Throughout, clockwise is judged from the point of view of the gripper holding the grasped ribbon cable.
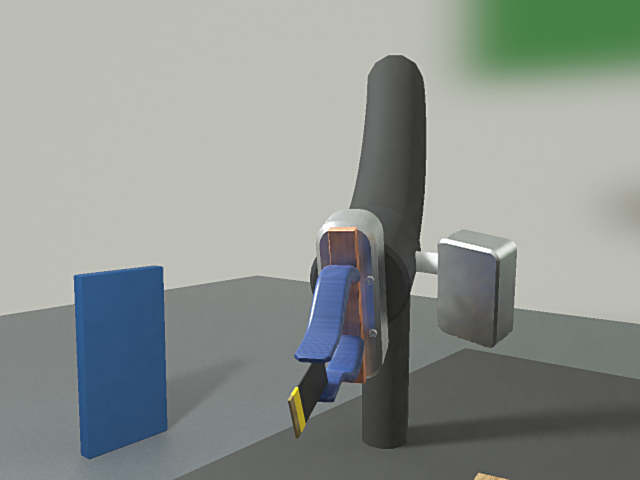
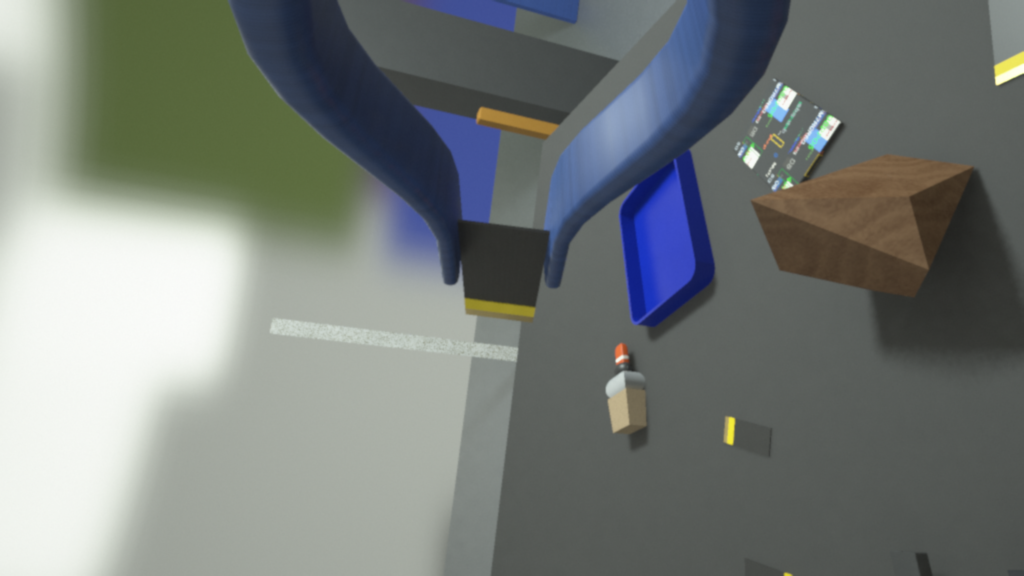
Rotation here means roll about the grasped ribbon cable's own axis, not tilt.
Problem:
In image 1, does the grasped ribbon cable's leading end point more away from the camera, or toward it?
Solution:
Toward
